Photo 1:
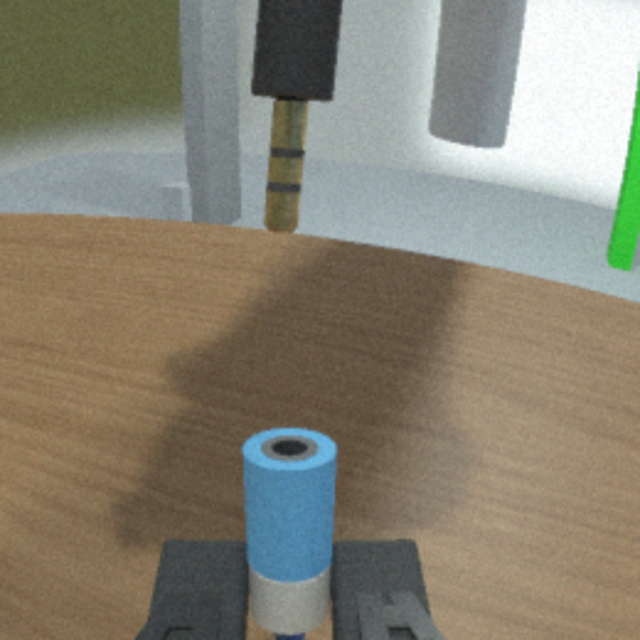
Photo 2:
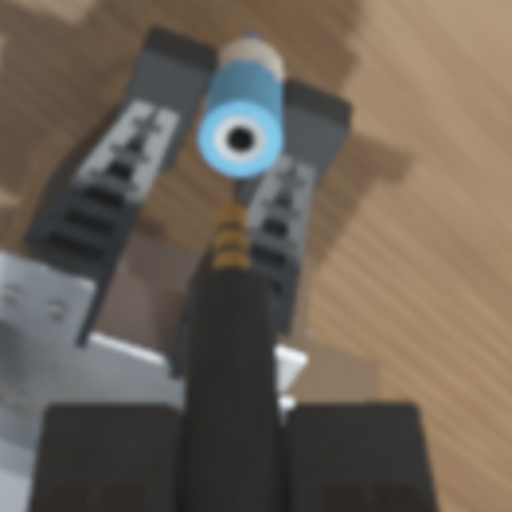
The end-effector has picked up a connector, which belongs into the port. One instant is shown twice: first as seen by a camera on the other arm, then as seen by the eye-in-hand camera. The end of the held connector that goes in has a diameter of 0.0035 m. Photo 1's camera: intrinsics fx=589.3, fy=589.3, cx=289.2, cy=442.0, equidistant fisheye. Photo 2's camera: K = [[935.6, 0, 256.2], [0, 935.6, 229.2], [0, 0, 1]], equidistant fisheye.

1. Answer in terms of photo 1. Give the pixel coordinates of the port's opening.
(289, 447)
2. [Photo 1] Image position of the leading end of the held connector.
(280, 231)
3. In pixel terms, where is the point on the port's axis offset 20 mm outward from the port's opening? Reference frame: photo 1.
(289, 268)
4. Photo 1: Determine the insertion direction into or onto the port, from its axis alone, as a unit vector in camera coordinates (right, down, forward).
[0.00, 0.90, 0.44]
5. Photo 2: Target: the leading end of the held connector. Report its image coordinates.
(231, 212)
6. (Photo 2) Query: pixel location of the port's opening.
(240, 139)
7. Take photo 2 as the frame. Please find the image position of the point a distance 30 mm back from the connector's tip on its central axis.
(232, 428)
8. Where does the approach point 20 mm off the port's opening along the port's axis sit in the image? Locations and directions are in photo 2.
(232, 218)
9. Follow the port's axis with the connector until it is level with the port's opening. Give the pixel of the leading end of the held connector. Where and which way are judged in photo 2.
(241, 119)
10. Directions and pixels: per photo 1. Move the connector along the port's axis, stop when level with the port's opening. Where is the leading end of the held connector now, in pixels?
(281, 437)
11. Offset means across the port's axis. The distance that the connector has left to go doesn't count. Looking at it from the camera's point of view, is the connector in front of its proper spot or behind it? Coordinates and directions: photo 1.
behind
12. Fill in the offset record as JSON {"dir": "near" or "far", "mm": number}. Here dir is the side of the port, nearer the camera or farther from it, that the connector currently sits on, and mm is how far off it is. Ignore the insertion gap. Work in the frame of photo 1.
{"dir": "far", "mm": 3}
